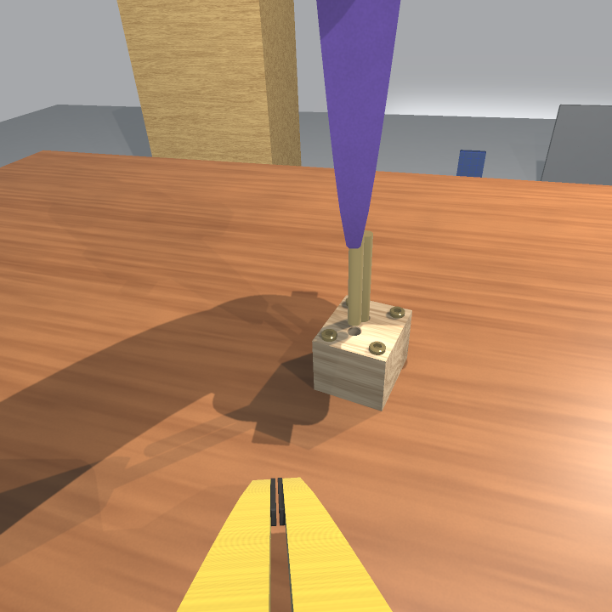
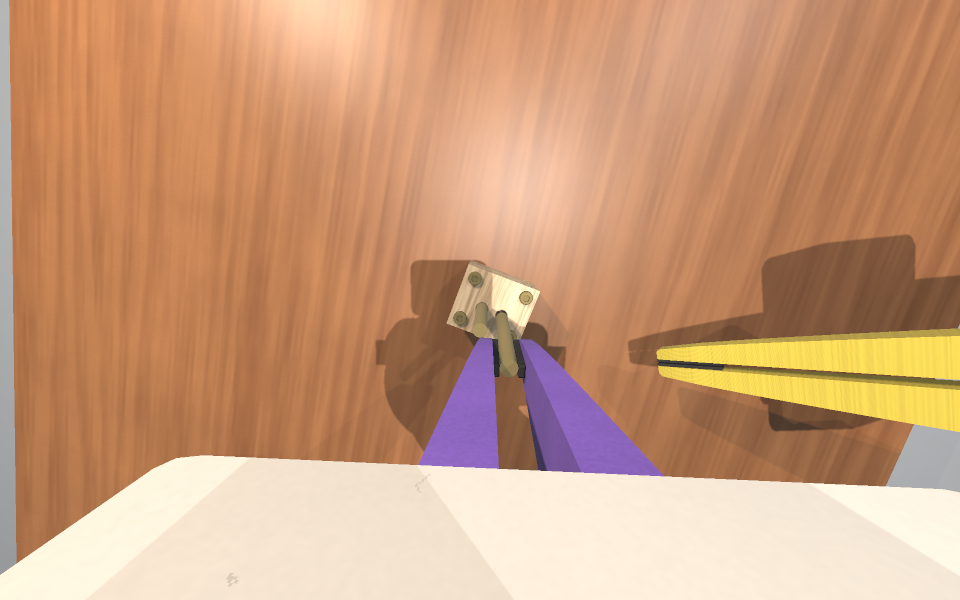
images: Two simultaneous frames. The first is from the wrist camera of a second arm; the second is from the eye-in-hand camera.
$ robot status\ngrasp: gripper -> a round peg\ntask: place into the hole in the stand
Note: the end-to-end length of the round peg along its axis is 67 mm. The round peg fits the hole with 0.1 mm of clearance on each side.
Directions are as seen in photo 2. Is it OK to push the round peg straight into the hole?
Yes. It's lined up and straight, so slide it straight in.
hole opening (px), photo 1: (354, 331)
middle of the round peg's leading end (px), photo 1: (354, 322)
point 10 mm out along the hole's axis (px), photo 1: (354, 312)
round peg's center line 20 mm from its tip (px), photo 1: (355, 282)
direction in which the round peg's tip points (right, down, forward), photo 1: [0.04, 0.82, 0.57]
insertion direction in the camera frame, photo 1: [0.04, 0.82, 0.57]
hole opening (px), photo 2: (501, 316)
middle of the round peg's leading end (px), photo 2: (501, 318)
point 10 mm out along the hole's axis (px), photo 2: (502, 320)
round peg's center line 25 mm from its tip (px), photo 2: (503, 331)
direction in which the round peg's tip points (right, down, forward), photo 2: [0.03, -0.17, 0.99]
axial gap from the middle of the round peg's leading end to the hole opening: 4.9 mm
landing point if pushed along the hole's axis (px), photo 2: (501, 316)
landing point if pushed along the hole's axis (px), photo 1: (354, 331)
